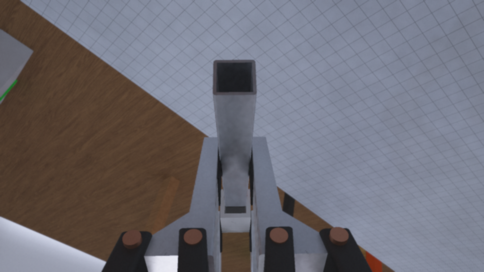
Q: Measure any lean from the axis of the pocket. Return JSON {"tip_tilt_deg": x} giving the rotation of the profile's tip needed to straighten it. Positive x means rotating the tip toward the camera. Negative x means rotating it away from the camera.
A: {"tip_tilt_deg": 4.9}

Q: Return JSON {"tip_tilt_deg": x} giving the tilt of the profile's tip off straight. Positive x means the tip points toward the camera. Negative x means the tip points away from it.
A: {"tip_tilt_deg": -4.9}
